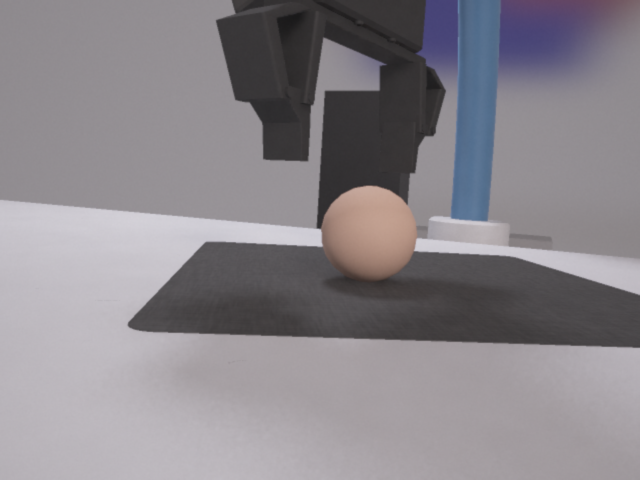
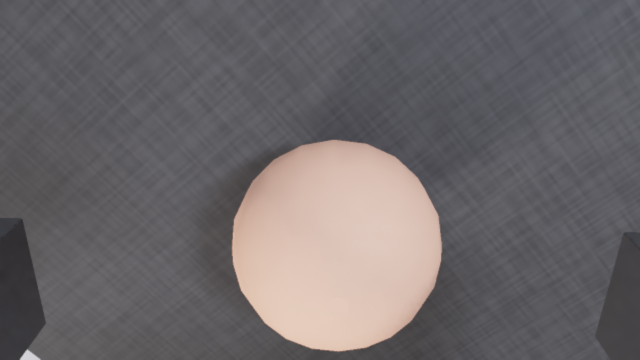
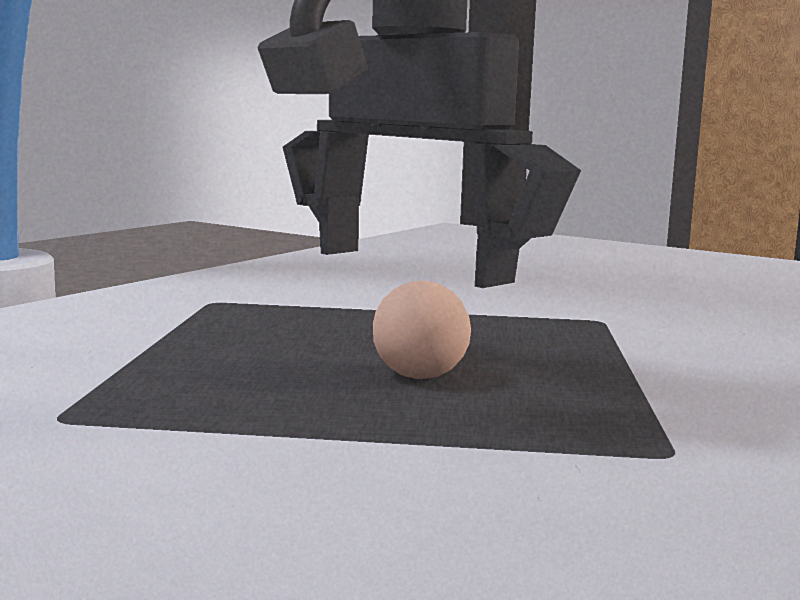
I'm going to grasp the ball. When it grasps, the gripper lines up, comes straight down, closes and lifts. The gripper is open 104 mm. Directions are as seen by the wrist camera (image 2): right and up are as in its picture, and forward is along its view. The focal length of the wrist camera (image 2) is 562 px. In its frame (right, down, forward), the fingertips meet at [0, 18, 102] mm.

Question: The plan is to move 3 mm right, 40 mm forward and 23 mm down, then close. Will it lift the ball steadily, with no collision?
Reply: No.
